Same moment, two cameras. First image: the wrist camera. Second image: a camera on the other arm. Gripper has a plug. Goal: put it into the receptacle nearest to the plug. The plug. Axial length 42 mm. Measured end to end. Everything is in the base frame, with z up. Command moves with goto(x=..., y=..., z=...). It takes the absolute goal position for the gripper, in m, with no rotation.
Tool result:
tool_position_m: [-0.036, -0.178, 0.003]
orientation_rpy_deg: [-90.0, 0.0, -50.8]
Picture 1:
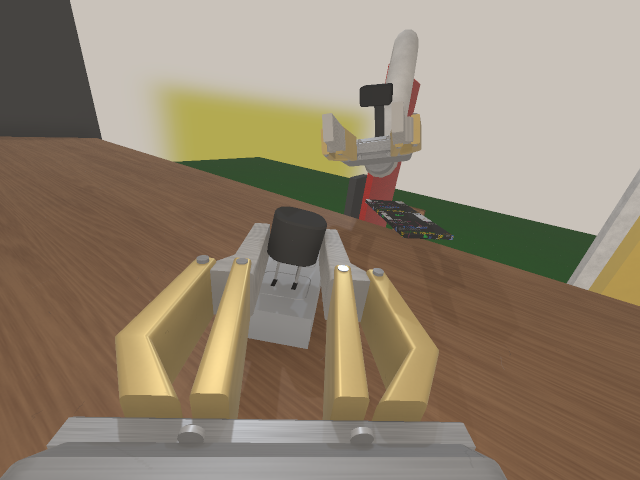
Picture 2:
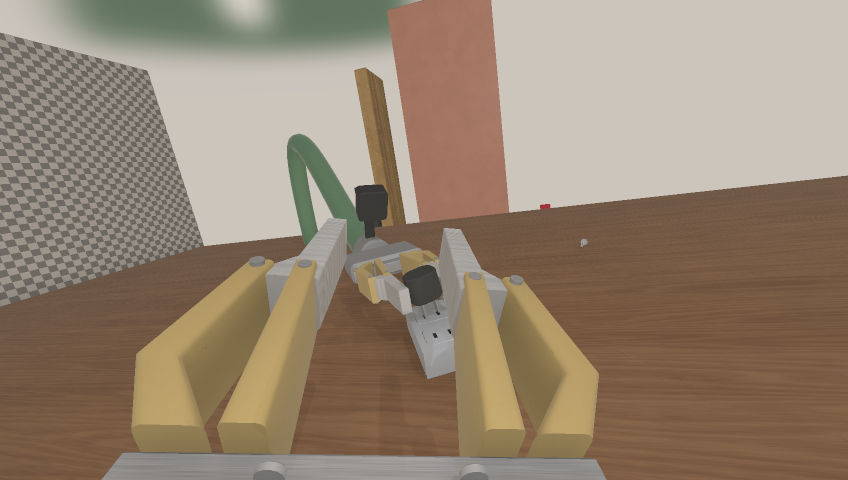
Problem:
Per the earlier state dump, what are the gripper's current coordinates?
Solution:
[-0.036, -0.178, 0.003]
